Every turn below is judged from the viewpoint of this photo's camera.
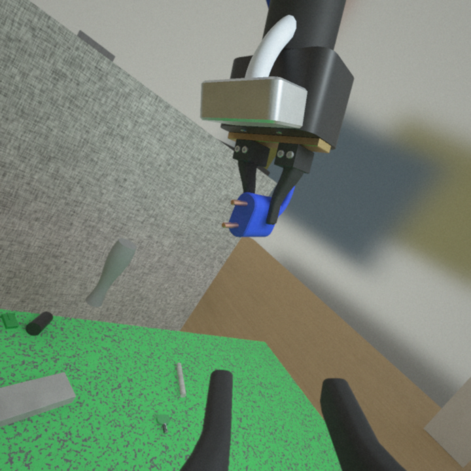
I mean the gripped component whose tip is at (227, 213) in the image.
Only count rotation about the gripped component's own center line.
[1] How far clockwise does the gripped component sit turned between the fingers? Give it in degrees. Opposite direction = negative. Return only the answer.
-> 12.3

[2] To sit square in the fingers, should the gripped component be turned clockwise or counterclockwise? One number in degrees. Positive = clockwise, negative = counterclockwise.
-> -12.3

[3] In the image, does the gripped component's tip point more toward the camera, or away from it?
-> Toward
